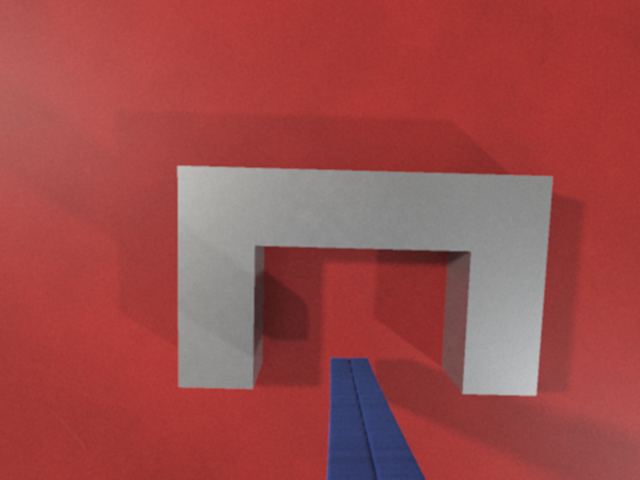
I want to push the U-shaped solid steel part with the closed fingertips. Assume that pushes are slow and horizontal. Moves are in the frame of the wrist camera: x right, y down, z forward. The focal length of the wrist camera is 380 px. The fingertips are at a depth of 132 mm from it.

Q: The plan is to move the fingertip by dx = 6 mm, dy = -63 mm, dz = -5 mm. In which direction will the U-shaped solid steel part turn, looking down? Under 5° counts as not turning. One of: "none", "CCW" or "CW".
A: none

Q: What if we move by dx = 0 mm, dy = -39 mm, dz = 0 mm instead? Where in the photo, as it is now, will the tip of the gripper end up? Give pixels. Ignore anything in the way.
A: (348, 266)
